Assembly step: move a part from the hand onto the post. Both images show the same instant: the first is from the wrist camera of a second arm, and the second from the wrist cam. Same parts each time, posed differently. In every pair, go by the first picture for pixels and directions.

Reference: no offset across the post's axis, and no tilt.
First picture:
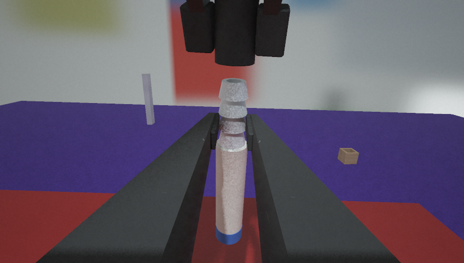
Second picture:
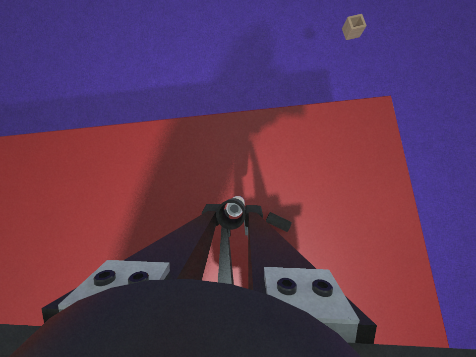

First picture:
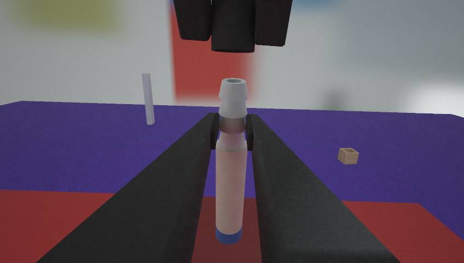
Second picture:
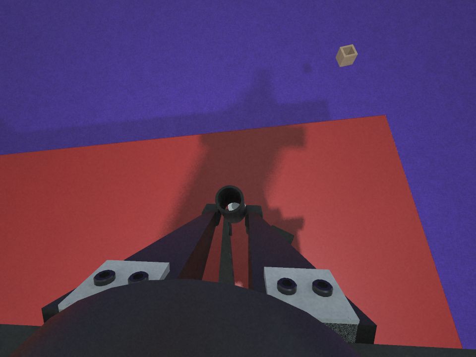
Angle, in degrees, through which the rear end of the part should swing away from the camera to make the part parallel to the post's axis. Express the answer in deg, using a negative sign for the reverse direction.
-10
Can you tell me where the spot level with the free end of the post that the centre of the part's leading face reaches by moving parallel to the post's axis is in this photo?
(231, 83)

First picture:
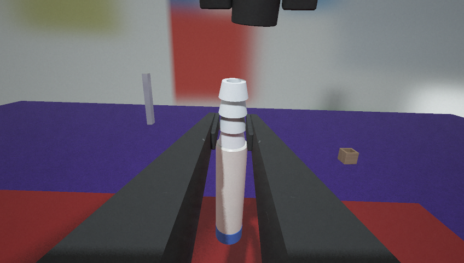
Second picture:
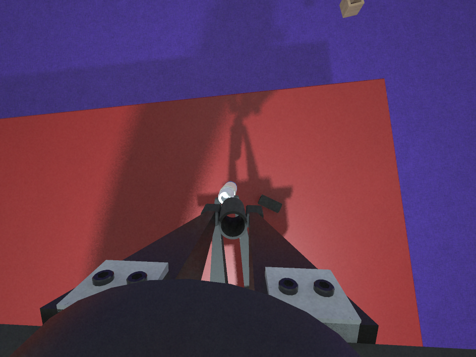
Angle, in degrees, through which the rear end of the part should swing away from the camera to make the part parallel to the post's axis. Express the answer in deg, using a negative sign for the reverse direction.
5
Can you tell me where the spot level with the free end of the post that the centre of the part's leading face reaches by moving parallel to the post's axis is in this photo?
(249, 84)

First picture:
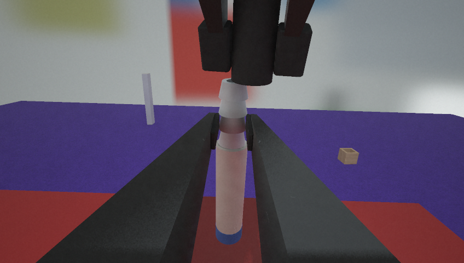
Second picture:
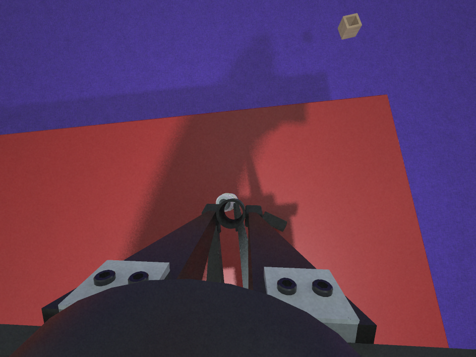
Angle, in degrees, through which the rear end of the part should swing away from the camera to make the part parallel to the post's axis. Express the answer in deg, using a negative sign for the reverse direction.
0
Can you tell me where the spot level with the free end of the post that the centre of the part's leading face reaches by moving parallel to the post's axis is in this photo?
(251, 84)
